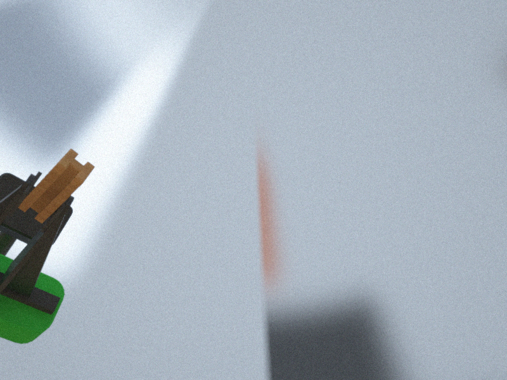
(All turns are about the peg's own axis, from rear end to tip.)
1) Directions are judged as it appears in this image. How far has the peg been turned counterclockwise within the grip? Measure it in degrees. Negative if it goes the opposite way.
-5
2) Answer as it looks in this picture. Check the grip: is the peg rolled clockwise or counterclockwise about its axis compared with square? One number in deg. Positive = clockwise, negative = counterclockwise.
5
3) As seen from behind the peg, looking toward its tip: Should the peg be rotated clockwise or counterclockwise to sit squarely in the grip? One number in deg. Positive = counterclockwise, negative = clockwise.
-5
